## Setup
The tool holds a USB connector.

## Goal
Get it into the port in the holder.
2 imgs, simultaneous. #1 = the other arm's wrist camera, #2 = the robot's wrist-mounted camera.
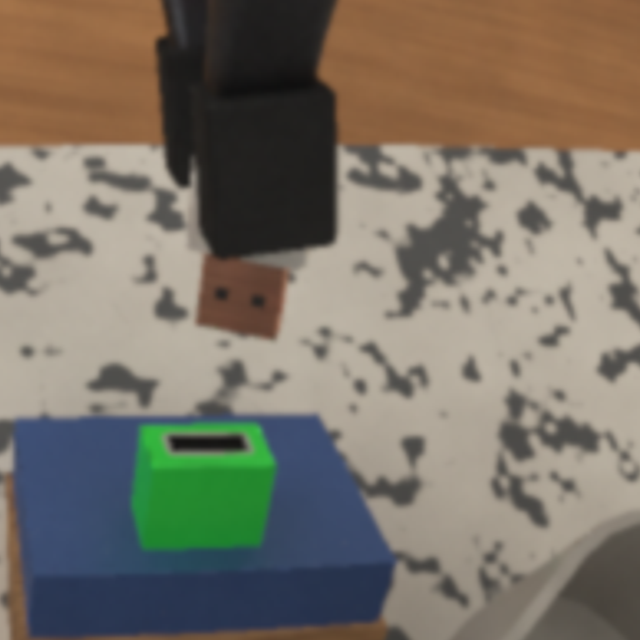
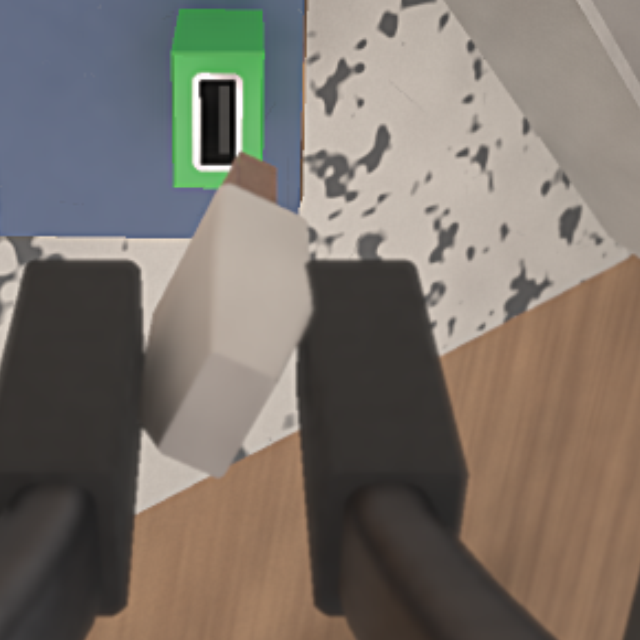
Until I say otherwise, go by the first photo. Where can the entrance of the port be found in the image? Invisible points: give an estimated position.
(207, 443)
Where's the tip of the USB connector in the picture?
(237, 328)
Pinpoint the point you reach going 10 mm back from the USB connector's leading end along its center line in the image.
(246, 263)
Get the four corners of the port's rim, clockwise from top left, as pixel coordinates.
(166, 435), (242, 434), (249, 451), (172, 452)
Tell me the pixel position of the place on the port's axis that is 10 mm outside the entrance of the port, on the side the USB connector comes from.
(215, 387)
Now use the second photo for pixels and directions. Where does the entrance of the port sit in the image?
(217, 122)
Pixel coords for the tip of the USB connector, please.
(234, 203)
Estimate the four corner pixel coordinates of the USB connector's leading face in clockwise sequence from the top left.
(239, 149), (277, 166), (229, 255), (192, 238)
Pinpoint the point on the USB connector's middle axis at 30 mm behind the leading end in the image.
(217, 402)
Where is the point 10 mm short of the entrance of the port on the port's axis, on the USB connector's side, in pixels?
(215, 161)
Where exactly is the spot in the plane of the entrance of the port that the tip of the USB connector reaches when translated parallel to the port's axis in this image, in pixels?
(237, 113)
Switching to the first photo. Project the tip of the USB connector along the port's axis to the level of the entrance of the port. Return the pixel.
(219, 452)
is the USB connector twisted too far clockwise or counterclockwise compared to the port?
clockwise
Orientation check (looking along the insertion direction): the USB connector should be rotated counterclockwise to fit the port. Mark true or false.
True
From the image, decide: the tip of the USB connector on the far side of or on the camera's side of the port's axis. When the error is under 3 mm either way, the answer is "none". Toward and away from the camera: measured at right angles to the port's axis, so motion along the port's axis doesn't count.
none
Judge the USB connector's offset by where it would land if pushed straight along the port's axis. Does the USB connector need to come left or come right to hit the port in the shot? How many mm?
Left, 2.0 mm
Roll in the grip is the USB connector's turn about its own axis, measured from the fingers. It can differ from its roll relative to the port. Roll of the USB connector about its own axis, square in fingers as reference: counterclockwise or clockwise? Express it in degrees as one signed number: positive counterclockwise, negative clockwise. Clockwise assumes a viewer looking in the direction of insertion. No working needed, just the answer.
-25
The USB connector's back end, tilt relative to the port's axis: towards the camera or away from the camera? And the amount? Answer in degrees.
away, 2 degrees
